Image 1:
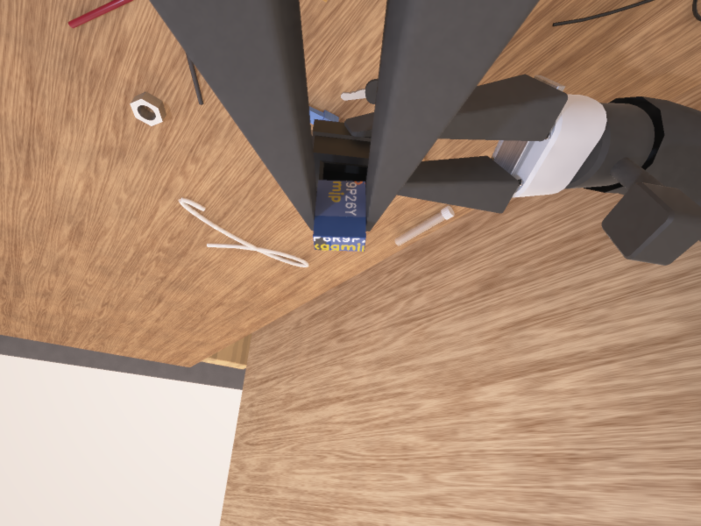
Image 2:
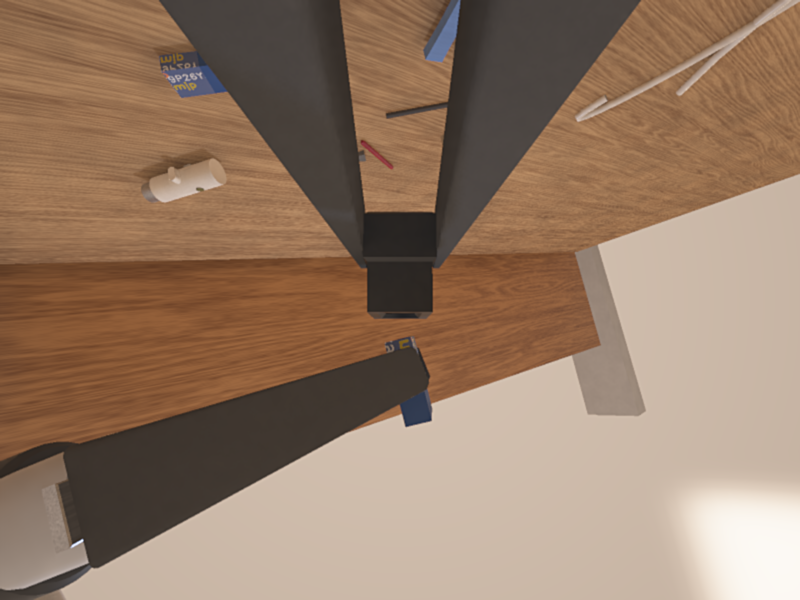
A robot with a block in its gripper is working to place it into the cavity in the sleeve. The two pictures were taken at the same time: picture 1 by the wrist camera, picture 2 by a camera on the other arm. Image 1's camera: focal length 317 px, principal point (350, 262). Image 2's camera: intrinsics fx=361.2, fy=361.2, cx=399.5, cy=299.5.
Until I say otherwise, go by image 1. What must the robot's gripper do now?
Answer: Swing the block's tail end 2° right and 14° towards the camera, pivoting on its leading end. Turn it 6° clockwise, as seen from its tail end. Shift the block 0.3 cm right. Then guide it straight in.

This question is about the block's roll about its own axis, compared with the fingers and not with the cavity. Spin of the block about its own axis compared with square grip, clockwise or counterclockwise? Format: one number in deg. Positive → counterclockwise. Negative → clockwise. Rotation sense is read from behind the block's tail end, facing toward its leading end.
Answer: 0
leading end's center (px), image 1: (341, 188)
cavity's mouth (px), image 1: (347, 178)
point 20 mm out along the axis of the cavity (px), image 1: (347, 200)
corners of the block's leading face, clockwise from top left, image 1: (318, 179), (365, 181), (363, 196), (319, 195)
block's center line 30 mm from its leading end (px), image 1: (339, 237)
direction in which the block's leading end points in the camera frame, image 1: [0.02, -0.86, 0.51]
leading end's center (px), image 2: (400, 338)
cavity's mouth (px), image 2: (400, 315)
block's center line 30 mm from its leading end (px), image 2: (417, 408)
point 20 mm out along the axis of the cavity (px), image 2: (400, 363)
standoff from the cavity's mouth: 1.0 cm
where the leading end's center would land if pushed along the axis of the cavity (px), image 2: (400, 316)
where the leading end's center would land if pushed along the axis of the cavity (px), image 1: (341, 178)

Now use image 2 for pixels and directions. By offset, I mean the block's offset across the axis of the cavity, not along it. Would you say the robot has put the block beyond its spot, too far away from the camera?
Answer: Yes

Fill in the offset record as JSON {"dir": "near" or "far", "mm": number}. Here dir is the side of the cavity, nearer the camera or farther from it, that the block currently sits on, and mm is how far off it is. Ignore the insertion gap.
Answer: {"dir": "far", "mm": 3}
